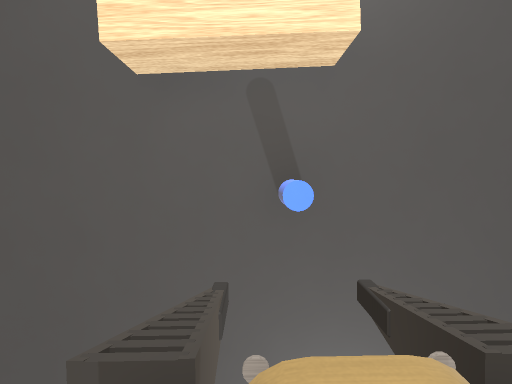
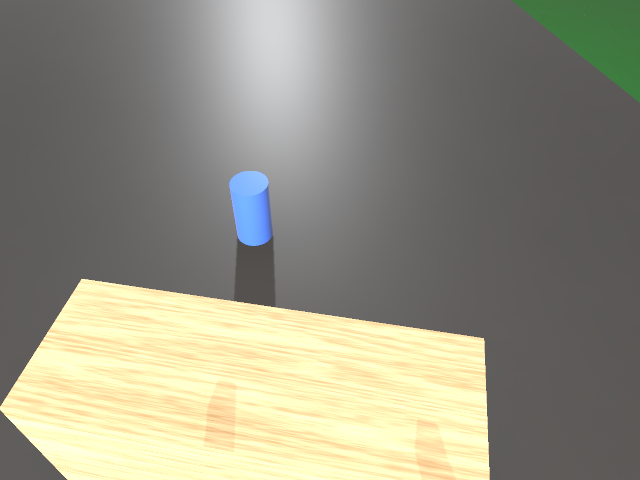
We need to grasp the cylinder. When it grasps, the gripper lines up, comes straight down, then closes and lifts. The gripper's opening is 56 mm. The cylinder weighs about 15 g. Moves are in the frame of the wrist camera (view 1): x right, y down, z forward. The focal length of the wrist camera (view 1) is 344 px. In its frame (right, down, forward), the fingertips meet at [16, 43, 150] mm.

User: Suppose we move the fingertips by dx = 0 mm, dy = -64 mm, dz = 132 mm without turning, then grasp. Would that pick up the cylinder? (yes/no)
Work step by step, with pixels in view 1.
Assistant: Open fingertips: [241, 166] and [309, 166]
Their height above the table: 11 mm
Way in: clear.
Between the pads: nothing. They close 8 mm to the side of it.
Answer: no

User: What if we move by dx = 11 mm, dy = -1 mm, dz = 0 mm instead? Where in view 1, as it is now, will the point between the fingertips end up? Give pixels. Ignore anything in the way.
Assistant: [318, 289]

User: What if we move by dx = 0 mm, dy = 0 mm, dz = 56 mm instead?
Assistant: [282, 264]

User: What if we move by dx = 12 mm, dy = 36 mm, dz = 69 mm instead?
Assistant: [300, 316]

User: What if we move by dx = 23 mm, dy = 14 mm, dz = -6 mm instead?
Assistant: [348, 329]
